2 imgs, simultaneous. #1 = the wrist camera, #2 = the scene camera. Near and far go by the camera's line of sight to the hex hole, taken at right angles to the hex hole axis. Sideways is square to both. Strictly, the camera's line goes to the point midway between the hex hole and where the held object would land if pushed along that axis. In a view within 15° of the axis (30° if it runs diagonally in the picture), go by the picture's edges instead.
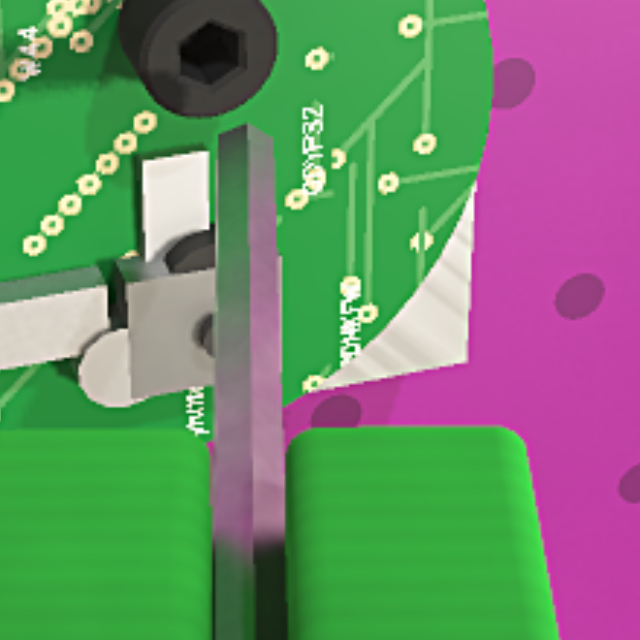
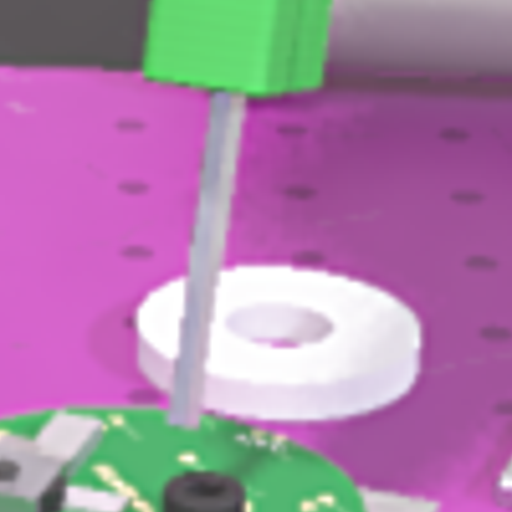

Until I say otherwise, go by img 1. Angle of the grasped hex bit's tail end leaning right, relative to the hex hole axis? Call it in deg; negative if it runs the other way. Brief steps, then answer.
Tip at (244, 148)
30 mm back along its center line: (248, 467)
If it were straight, that would be at (434, 445)
The difference has a component of 167.4 px left
At about 21.01 px/mm, that's 167.4 / 21.01 = 8.0 mm
Its tail end leans asin(8.0 / 30) = 15° that way, so its tip points right
So: -15

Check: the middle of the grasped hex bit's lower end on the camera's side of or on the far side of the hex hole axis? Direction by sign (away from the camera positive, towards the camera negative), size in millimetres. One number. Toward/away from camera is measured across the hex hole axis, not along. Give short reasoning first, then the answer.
Img 1: tip at (244, 148), hex hole at (211, 56)
Img 2: tip at (182, 426), hex hole at (205, 487)
Let g be the gap along the axis, d the offset away from img 1's camera, and s the offset to the right in img 1
s ≈ -1.3 mm
In img 1 it looks 5.5 mm out along the axis: 0.53 g + 0.85 d + 0.01 s = 5.5
In img 2 it looks 6.1 mm out along the axis: 0.9 g - 0.09 d - 0.42 s = 6.1
Solving: g = 6.4 mm, d = 2.5 mm
So: +2.5
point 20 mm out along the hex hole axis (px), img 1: (321, 223)
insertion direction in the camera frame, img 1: [-0.28, -0.50, 0.82]
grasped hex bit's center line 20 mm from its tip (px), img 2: (209, 233)
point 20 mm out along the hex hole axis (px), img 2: (215, 309)
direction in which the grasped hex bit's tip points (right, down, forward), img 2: [-0.12, 0.97, 0.22]
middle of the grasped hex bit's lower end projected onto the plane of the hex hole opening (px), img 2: (179, 482)
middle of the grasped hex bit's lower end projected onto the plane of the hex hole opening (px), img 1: (212, 97)
